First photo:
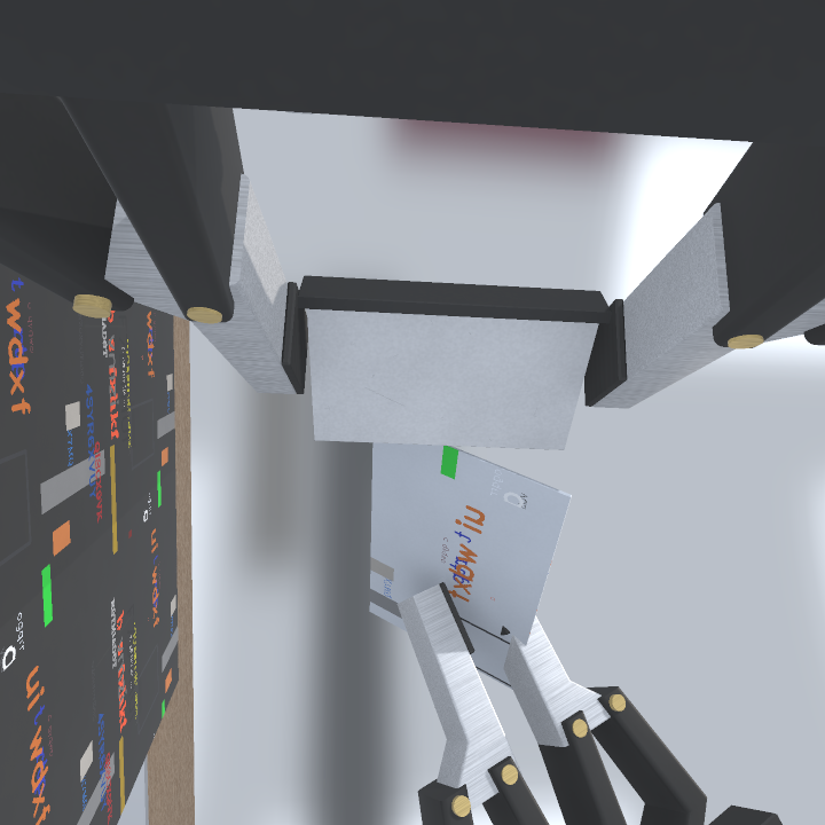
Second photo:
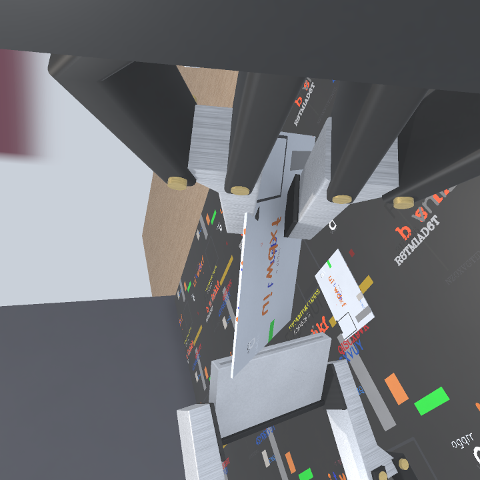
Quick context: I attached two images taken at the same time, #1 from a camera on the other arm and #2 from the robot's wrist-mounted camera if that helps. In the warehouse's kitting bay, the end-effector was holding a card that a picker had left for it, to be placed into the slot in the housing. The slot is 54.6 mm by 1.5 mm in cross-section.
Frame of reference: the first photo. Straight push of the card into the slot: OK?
No. Turn the card 30 degrees clockwise, as seen from its back end. Move the card 7 mm to the left. Then slide it straight in.

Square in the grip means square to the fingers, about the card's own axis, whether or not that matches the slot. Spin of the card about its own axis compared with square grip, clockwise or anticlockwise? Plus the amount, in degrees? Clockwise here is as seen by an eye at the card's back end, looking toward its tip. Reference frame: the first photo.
30 degrees clockwise
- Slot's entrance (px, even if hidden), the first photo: [440, 437]
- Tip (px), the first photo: [466, 452]
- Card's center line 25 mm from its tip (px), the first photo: [456, 522]
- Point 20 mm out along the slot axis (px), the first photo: [433, 496]
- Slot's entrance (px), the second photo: [276, 348]
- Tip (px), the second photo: [265, 344]
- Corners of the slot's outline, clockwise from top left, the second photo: [221, 361], [320, 335], [323, 336], [223, 363]
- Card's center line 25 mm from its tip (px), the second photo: [271, 290]
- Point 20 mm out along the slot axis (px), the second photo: [281, 307]
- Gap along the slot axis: 4 mm
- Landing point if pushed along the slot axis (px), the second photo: [264, 352]
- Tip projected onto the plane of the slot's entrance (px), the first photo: [468, 440]

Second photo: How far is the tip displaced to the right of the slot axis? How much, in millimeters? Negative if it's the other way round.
-5

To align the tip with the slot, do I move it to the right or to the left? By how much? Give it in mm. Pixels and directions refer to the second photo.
5 mm right
